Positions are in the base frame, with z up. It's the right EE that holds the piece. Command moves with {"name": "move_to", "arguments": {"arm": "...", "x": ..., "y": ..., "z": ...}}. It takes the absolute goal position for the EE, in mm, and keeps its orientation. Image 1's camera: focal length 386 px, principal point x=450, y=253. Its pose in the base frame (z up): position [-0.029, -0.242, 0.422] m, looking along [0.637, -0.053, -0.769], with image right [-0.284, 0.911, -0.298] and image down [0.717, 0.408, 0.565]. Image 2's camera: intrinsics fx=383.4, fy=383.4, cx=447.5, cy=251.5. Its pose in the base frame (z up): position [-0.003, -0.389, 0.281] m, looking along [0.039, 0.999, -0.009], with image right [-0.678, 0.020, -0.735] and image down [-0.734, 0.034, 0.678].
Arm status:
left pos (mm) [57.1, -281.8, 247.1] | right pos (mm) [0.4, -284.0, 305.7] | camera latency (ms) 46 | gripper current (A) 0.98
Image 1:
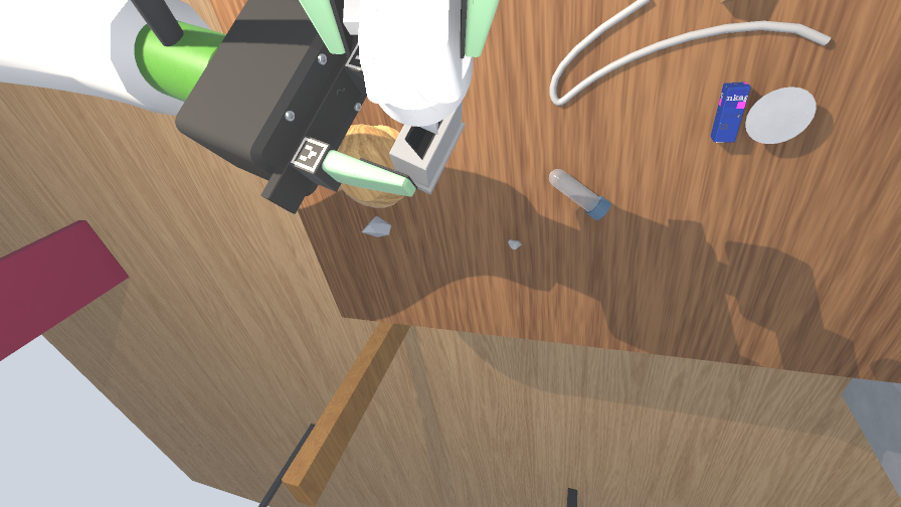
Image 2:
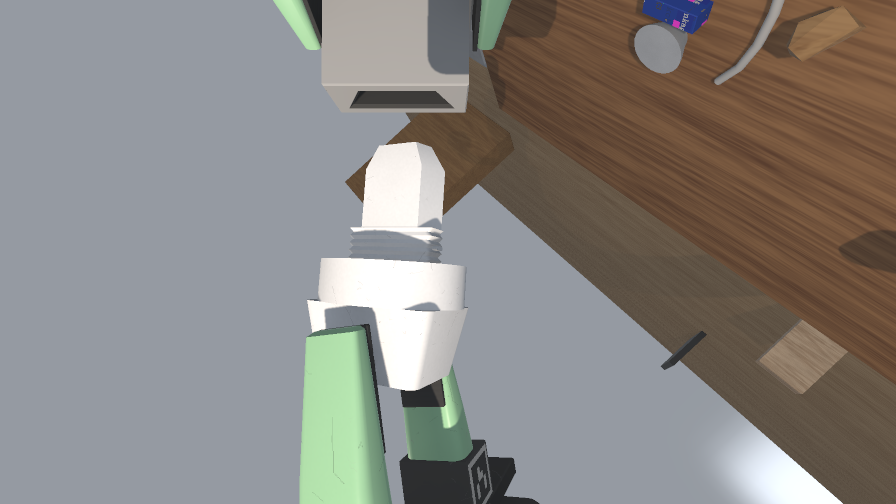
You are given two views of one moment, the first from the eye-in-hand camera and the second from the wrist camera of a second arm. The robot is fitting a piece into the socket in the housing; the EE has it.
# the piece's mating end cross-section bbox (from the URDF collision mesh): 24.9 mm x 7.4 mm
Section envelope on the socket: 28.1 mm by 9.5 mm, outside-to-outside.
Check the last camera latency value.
46 ms

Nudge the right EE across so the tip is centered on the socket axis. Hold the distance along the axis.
{"name": "move_to", "arguments": {"arm": "right", "x": 0.5, "y": -286.8, "z": 305.8}}
